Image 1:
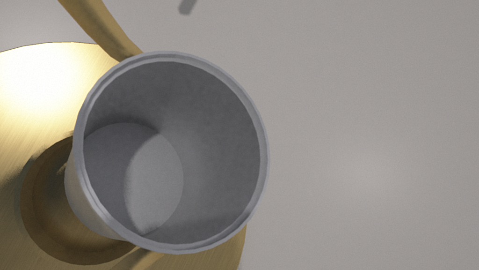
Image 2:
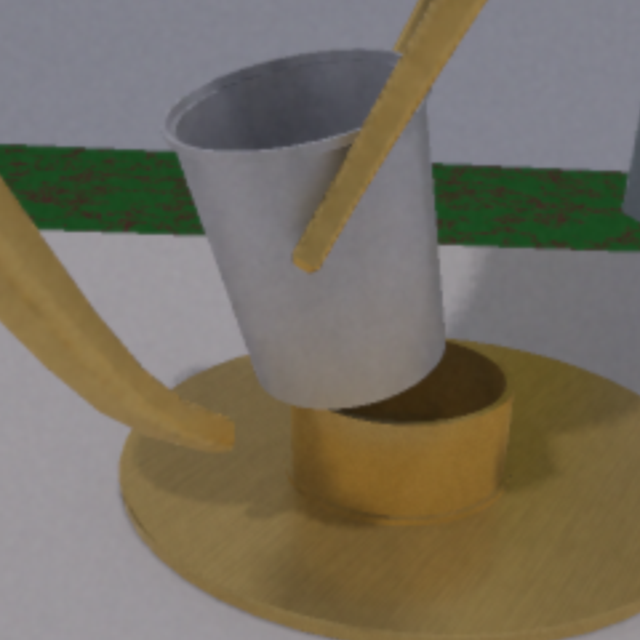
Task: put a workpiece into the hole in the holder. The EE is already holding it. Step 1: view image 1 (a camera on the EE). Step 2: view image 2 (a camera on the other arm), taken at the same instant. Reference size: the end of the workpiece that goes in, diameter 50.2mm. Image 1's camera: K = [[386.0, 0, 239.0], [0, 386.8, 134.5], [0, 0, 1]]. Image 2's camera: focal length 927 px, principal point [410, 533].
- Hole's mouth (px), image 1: [93, 197]
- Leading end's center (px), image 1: [129, 178]
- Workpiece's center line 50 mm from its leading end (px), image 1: [168, 155]
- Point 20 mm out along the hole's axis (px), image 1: [91, 202]
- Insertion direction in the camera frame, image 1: [-0.31, 0.07, 0.95]
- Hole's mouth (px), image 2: [402, 374]
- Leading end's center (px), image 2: [350, 351]
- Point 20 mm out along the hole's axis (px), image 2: [406, 303]
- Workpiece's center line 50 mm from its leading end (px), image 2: [309, 160]
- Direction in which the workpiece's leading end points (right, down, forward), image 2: [0.14, 0.72, 0.68]
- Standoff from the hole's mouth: 9.5 mm
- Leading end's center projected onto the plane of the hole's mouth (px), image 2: [349, 384]
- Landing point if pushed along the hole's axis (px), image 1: [128, 177]
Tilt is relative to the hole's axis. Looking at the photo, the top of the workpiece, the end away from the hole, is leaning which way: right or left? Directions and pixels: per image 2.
left
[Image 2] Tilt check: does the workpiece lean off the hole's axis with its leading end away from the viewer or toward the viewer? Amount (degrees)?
Away, 10°
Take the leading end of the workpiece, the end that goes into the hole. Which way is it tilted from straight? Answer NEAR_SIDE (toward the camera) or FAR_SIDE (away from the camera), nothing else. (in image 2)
FAR_SIDE
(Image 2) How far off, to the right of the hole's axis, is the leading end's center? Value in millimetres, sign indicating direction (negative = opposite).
-14.3
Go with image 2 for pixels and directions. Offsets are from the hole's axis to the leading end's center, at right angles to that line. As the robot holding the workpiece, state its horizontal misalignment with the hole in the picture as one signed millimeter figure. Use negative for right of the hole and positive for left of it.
+14.3 mm
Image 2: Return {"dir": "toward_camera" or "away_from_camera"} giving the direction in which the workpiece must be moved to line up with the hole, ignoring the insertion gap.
{"dir": "away_from_camera"}
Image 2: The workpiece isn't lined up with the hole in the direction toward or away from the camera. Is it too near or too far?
Too near
